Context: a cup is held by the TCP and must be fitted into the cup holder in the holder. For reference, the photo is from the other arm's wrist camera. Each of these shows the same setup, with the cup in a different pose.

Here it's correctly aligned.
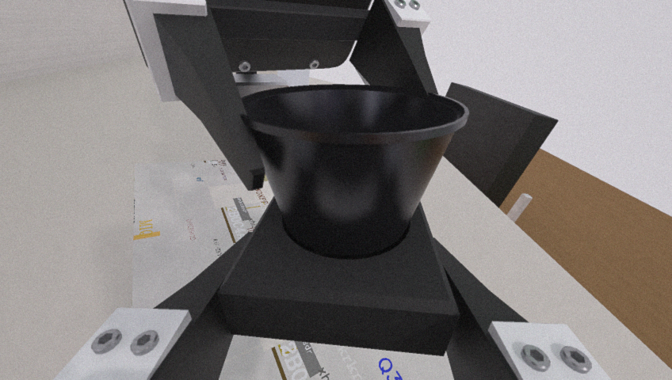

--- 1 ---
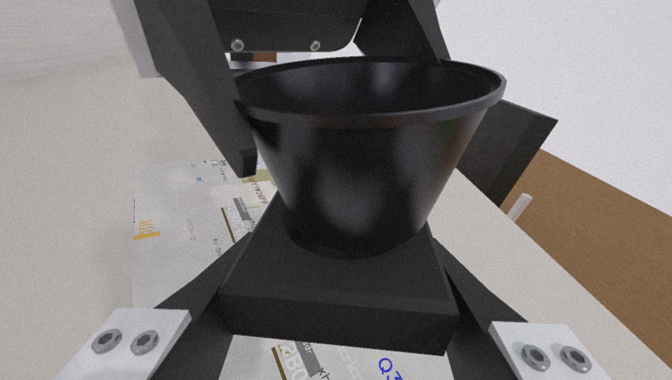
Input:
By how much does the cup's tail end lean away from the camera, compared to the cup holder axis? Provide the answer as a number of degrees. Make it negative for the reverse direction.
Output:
-5
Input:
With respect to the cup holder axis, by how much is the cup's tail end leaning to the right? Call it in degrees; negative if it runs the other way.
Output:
-3
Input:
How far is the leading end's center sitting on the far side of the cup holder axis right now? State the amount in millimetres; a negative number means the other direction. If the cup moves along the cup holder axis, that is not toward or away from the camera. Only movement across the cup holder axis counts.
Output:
-5.6

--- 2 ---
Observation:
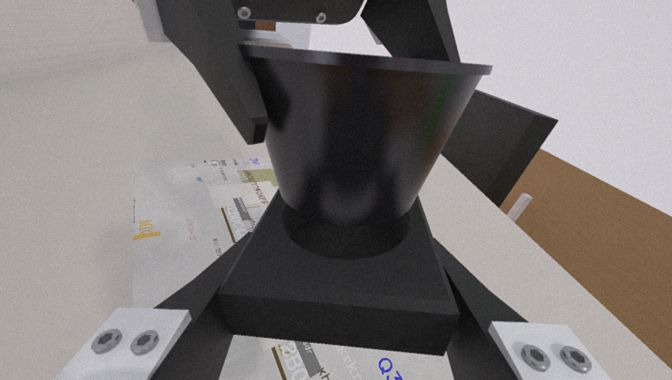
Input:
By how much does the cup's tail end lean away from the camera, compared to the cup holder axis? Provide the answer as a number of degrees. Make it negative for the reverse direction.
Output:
2
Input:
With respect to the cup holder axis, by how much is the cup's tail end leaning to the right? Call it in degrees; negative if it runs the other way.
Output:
3
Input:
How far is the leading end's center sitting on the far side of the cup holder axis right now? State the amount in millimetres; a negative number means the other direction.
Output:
-2.4

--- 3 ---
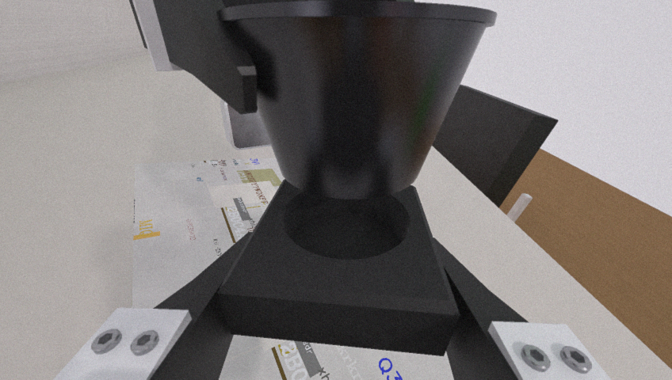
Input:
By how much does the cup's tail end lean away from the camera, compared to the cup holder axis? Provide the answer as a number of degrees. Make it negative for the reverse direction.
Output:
0
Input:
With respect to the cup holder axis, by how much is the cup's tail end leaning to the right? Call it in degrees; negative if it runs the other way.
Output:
0
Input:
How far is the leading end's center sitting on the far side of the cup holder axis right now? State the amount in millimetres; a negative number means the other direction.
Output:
-0.7

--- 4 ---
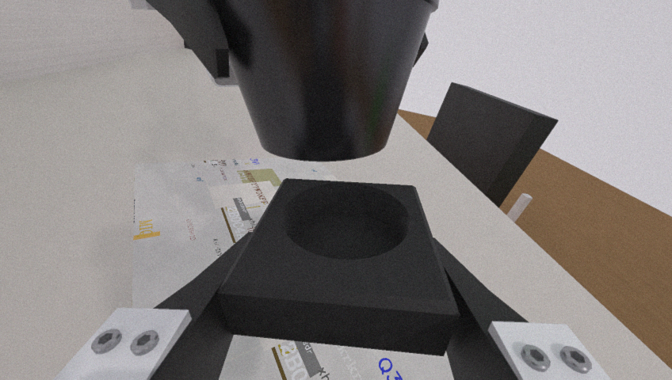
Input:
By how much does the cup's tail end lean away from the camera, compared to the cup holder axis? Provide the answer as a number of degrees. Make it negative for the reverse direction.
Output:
2
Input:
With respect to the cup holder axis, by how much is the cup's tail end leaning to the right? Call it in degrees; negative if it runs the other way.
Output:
0
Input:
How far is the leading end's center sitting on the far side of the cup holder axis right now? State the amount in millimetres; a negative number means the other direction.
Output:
11.8

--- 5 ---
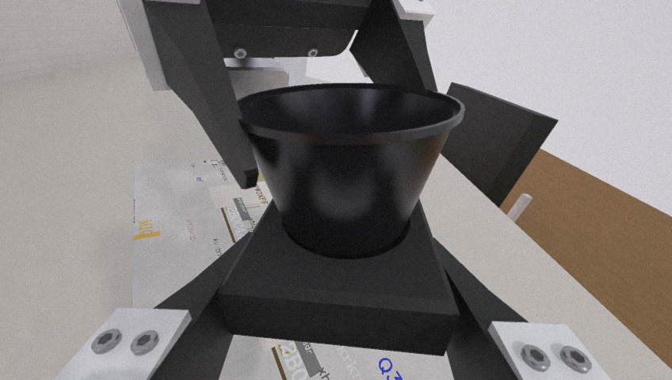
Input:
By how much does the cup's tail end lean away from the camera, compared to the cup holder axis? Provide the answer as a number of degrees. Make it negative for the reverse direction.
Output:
-1
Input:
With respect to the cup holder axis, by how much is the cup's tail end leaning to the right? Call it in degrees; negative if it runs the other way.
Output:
-1
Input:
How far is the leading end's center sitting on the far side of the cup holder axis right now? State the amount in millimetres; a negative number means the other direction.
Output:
0.2

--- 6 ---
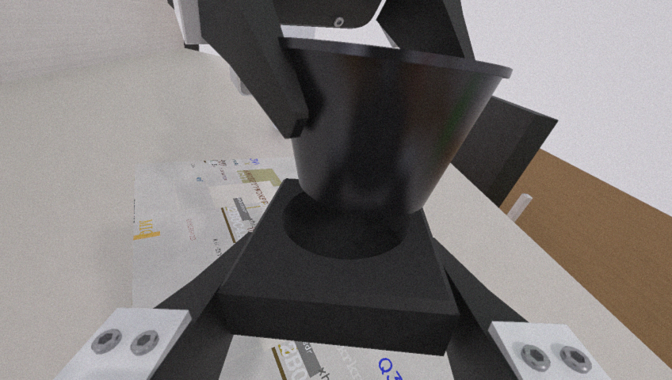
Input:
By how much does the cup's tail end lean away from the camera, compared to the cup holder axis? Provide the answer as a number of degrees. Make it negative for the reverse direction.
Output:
4
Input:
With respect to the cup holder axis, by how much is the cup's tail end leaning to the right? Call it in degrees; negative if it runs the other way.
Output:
6
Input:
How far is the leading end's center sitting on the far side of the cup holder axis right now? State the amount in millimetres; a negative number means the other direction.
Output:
1.8

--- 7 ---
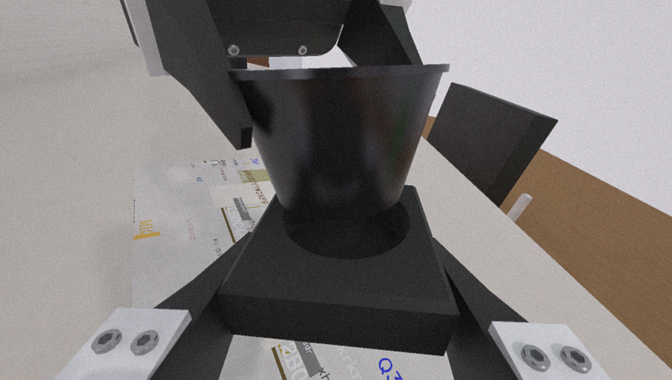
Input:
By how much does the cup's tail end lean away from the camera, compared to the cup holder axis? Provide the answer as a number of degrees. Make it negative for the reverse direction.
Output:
5
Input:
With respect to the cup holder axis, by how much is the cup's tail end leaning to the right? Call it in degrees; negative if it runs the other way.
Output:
-3
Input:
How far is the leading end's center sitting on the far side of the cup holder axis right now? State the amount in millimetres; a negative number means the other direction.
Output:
3.8
